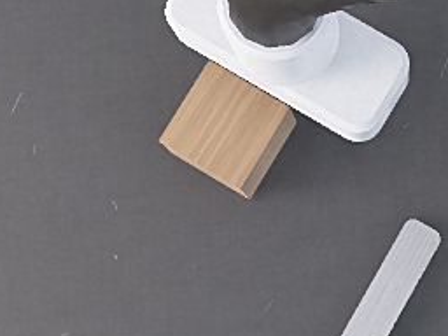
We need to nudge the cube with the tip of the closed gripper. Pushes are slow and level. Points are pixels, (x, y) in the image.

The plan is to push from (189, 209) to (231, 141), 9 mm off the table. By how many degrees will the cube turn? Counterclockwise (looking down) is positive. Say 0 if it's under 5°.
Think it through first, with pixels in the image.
In the image, it goes mostly up.
The center of mass is at (230, 131). Projected to the push's height, it's at (233, 136).
The push's line passes through the center of mass.
Pushing up, through the center of mass, slides it with almost no turn.
Answer: 0
